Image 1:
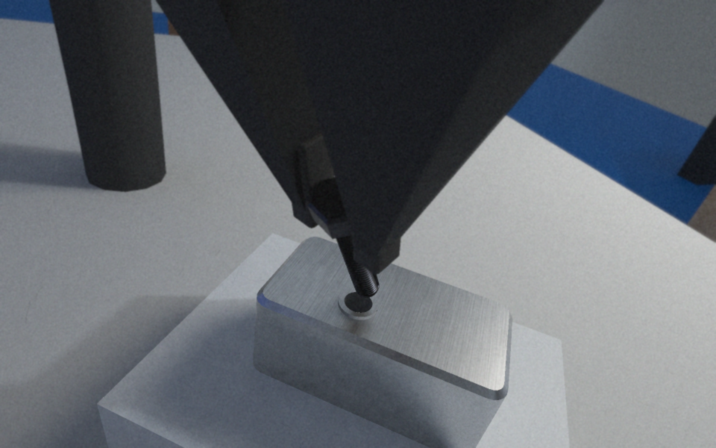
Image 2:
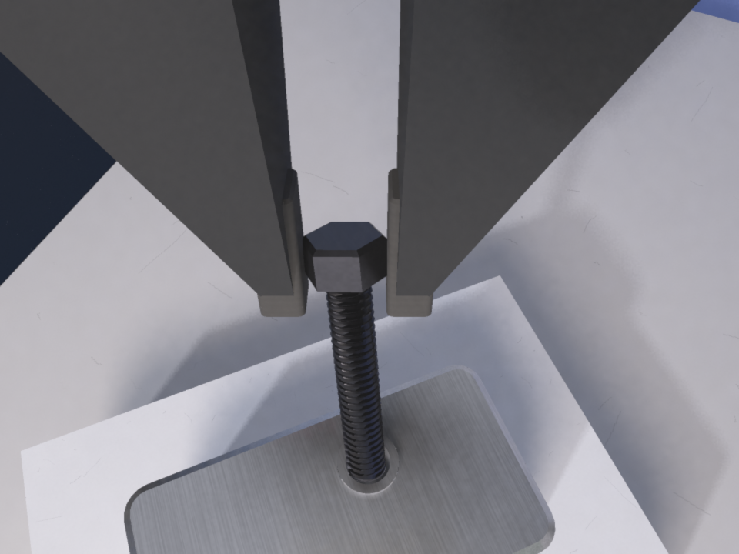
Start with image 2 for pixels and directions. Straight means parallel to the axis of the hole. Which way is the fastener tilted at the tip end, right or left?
Right
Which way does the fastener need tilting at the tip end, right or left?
Left
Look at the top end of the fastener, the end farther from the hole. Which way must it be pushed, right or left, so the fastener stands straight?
Right
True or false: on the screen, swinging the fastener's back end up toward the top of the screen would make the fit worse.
True
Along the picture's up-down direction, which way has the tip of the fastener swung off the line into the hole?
Downward
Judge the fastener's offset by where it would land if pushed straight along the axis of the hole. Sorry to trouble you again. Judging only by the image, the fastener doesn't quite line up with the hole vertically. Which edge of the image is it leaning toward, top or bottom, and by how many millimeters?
Bottom, 2.7 mm
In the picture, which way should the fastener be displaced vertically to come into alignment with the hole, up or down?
Up
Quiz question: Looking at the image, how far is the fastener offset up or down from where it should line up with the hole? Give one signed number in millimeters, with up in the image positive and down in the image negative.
-2.7 mm
